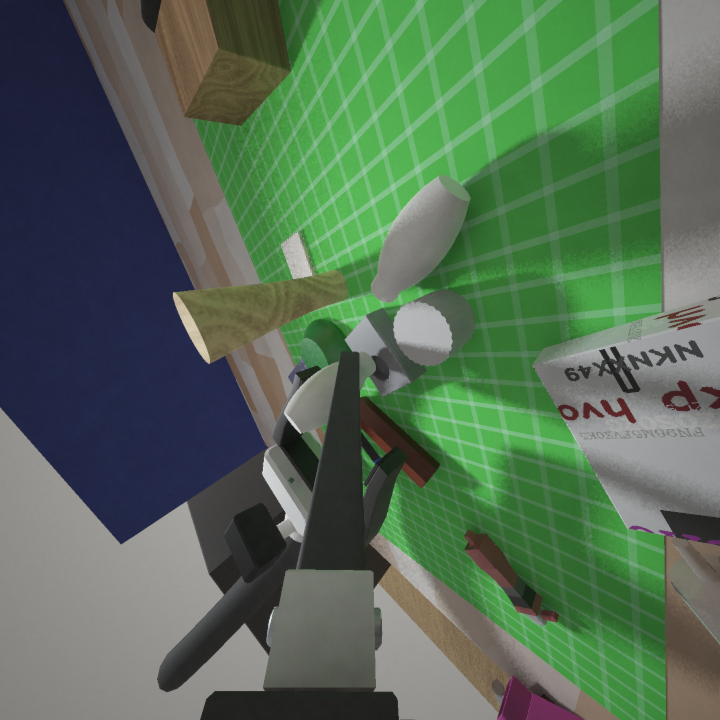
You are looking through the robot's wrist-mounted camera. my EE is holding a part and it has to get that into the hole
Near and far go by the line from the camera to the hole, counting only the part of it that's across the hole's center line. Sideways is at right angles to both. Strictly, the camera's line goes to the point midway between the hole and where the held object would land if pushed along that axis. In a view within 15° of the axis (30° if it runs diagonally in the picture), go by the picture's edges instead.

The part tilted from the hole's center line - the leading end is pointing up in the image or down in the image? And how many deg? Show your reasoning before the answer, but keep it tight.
Leading end at [367, 361]
50 mm back along its center line: [306, 410]
If it were straight, that would be at [303, 399]
The difference has a component of 11.7 px down in the image
At about 1.8 px/mm, that's 11.7 / 1.8 = 6.5 mm
Its tail end leans asin(6.5 / 50) = 7° that way, so its leading end points up in the image
=> 7° up
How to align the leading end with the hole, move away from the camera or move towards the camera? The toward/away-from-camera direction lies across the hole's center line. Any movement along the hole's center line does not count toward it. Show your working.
Leading end at [367, 361], hole at [378, 368]
Gap along the axis ≈ 7.2 mm
Pushed straight in, it lands at [374, 356]
Its miss has a component of 3.2 px towards the camera
Scale that way ≈ 0.9 px/mm
Offset = 3.2 / 0.9 = 3.6 mm
=> away
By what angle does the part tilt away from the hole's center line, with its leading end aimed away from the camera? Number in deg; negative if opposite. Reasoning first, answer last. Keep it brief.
If it were straight, the part would be seen about 53° from end-on
It's seen about 63° from end-on
Its tail end leans 63 - 53 = 10° away from the camera, so its leading end points towards the camera
=> -10
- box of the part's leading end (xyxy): [358, 351, 376, 370]
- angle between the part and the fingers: 46°
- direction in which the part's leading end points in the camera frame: [0.70, -0.56, 0.45]
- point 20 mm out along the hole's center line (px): [357, 381]
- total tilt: 12°
